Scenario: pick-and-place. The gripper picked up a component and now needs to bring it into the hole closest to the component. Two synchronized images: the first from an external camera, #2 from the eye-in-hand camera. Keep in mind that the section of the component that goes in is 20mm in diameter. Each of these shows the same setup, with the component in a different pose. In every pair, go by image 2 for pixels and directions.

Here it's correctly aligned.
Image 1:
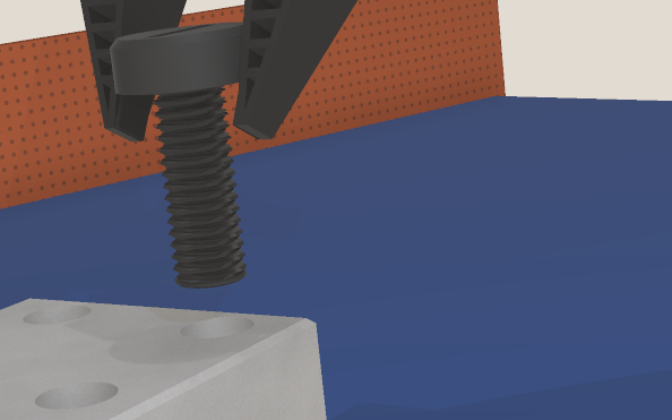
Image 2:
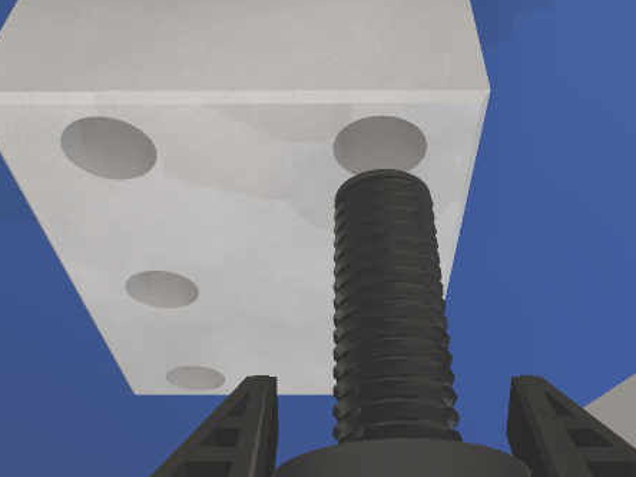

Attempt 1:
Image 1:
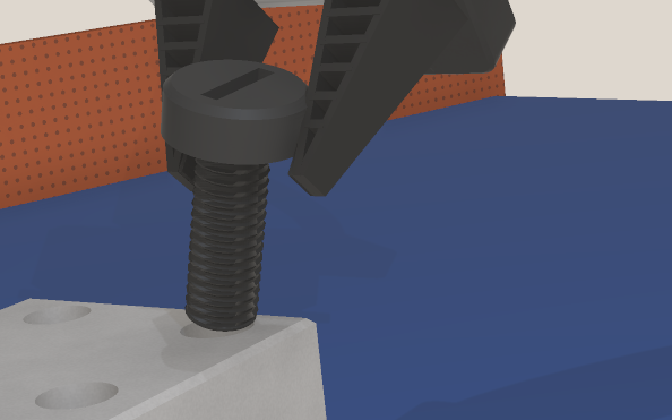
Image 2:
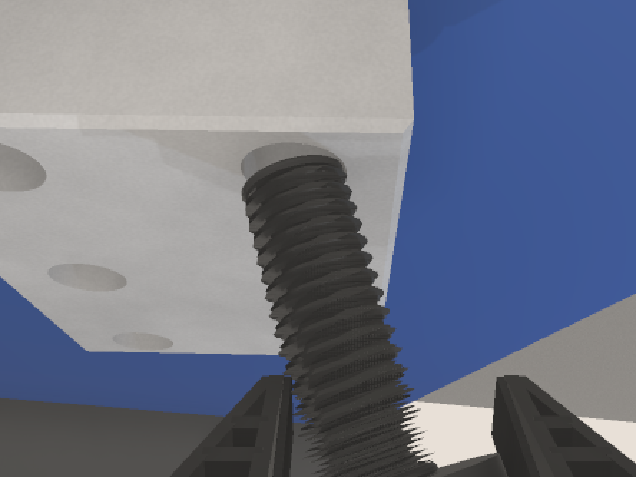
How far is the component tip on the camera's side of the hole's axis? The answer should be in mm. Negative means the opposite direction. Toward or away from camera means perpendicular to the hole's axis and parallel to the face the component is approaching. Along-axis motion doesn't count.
2

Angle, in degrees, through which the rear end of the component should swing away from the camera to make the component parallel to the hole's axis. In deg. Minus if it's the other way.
-5

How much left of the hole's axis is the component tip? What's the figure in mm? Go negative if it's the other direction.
0
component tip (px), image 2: [292, 178]
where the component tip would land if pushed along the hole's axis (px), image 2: [292, 164]

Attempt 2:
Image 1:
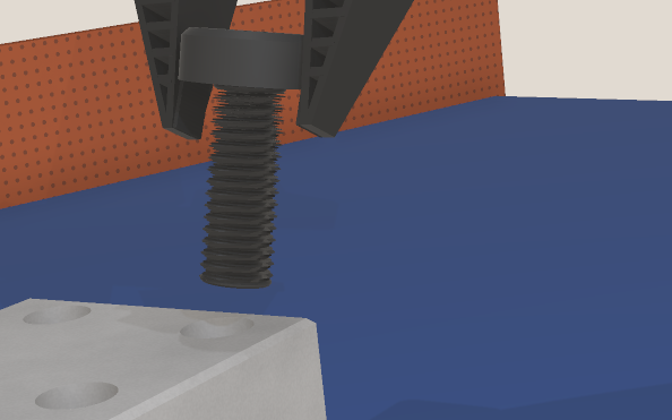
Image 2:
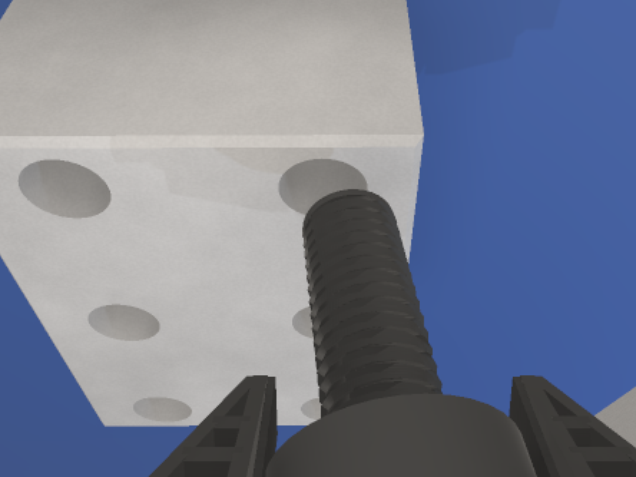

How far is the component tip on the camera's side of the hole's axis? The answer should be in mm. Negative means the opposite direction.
3

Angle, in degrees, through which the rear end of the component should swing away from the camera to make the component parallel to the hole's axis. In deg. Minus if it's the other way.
9

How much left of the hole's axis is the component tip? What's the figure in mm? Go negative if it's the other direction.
-6
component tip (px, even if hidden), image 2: [348, 222]
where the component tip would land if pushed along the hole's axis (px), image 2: [347, 179]

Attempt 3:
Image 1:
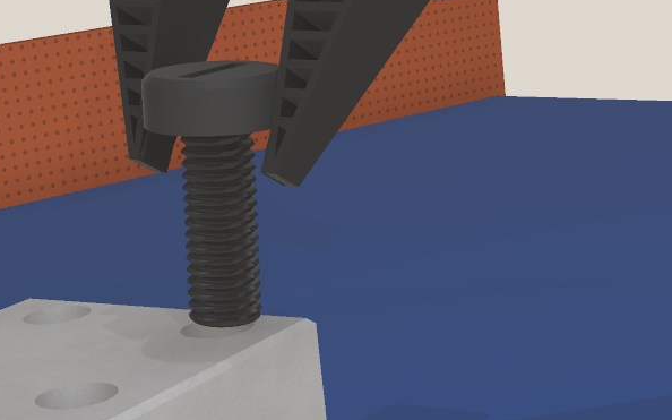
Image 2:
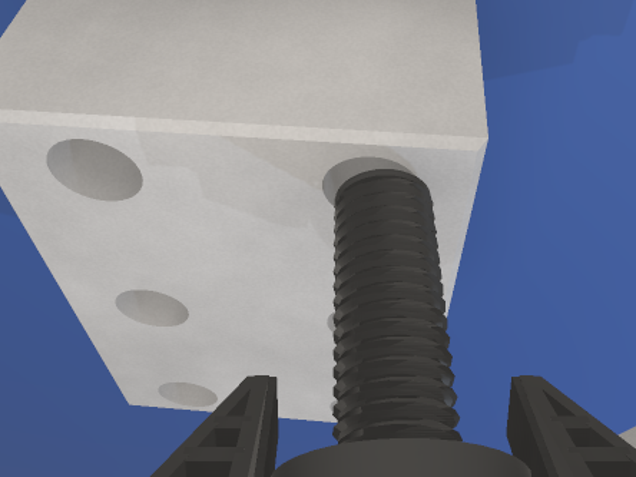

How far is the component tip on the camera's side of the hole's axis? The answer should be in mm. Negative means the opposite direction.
1

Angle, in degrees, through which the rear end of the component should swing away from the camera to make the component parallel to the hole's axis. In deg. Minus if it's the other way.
0

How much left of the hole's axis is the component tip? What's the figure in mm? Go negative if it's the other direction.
-2
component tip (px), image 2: [382, 198]
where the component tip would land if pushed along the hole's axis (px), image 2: [383, 187]

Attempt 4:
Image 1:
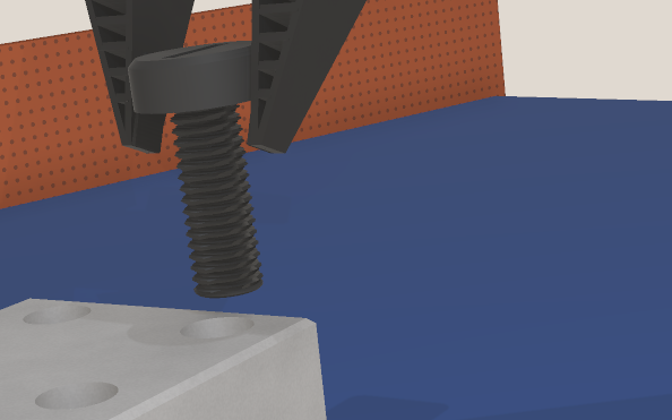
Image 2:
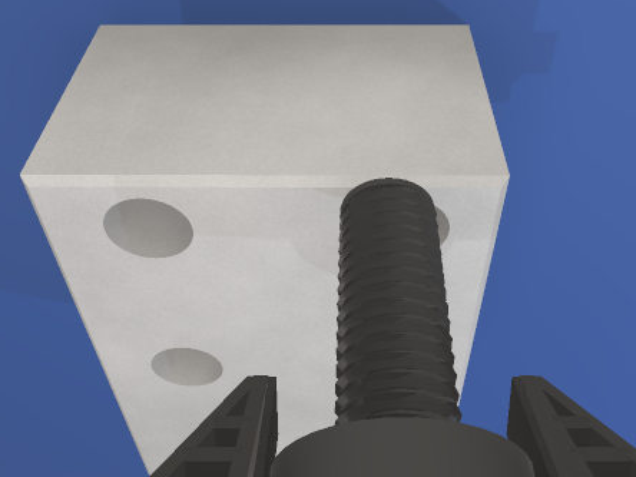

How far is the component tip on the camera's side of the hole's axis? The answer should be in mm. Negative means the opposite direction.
14

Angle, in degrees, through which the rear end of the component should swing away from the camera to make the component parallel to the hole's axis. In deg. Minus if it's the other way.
-1

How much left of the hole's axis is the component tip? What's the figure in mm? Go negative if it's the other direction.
3
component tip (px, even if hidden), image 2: [387, 209]
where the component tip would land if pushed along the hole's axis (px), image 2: [385, 186]
